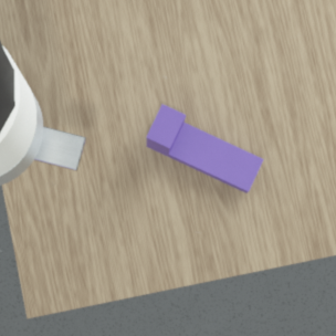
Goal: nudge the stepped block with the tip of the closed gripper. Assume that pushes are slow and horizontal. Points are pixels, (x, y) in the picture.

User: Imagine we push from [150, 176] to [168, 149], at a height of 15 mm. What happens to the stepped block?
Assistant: It slides, and turns clockwise by about 15° (seen from above).
